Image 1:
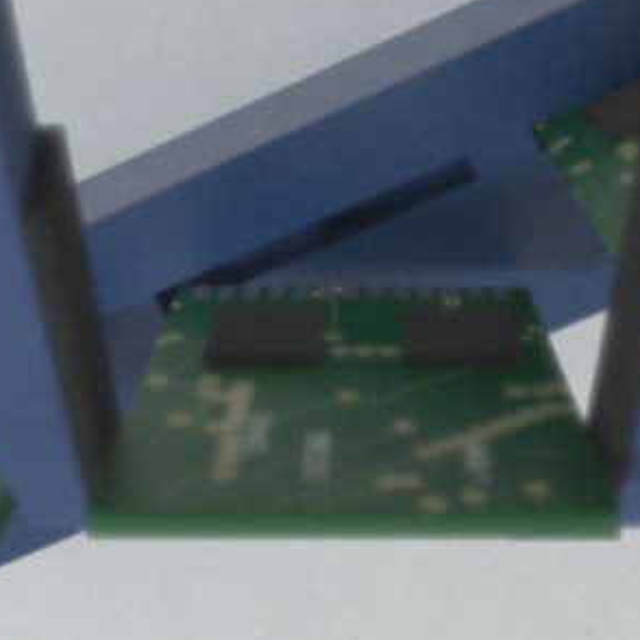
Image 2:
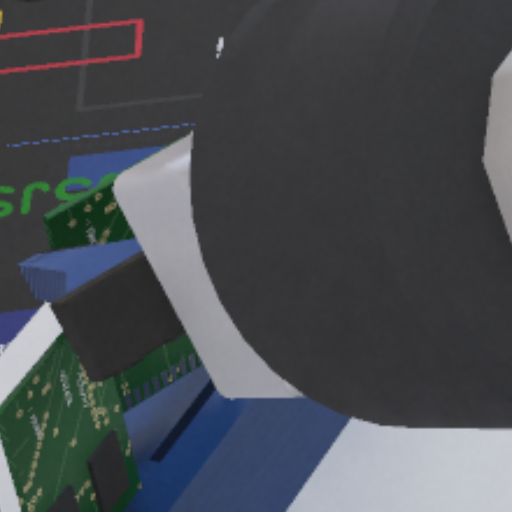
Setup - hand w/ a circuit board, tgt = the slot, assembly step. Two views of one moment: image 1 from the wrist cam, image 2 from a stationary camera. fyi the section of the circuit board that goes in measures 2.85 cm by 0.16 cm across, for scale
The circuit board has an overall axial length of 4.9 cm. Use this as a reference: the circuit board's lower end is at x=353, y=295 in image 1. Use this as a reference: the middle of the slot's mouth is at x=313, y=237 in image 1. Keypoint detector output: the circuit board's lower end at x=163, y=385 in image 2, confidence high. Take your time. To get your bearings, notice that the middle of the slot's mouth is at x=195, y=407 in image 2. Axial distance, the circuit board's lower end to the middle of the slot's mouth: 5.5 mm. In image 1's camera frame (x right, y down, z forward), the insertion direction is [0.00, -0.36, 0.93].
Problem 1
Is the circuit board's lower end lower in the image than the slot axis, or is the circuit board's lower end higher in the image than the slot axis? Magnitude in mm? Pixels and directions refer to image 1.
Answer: 3.5 mm lower
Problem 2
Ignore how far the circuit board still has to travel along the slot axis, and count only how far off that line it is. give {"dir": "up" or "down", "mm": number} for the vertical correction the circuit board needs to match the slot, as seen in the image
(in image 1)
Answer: {"dir": "up", "mm": 3.5}
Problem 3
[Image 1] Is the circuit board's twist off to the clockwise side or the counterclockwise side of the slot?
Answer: clockwise
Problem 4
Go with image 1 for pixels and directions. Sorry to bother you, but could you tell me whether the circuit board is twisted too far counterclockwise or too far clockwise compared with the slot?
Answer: Clockwise
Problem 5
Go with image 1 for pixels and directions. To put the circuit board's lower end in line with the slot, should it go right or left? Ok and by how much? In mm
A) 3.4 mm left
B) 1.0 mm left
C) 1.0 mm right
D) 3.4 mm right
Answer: A
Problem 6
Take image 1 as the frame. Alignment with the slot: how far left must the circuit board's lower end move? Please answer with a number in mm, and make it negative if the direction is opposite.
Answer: 3.4
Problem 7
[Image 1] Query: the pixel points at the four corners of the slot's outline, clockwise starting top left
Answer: x=153, y=294, x=467, y=154, x=478, y=179, x=165, y=318
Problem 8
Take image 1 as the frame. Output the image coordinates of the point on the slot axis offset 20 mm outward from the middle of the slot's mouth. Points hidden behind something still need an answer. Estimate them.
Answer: x=306, y=300
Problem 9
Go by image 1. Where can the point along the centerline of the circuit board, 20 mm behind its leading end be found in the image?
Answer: x=353, y=367
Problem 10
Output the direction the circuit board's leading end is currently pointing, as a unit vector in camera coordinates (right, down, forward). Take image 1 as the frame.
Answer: [0.00, -0.35, 0.94]
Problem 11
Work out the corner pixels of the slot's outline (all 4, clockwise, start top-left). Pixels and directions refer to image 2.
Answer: x=229, y=354, x=240, y=357, x=160, y=462, x=148, y=459
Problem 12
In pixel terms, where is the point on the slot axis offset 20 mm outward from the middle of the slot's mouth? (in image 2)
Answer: x=176, y=325
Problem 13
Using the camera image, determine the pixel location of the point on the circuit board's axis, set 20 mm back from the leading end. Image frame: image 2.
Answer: x=144, y=303
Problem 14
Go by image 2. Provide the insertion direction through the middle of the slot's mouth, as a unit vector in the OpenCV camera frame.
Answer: [0.05, 0.79, 0.61]
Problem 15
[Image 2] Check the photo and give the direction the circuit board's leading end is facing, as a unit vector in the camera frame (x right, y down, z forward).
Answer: [0.04, 0.78, 0.62]
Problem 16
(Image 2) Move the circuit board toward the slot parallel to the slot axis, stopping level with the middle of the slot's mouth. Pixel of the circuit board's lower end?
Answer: x=168, y=408
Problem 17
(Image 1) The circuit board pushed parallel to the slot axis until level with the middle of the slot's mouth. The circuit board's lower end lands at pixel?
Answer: x=353, y=278
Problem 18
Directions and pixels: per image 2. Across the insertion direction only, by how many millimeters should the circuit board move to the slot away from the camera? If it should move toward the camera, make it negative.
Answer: -1.6 mm
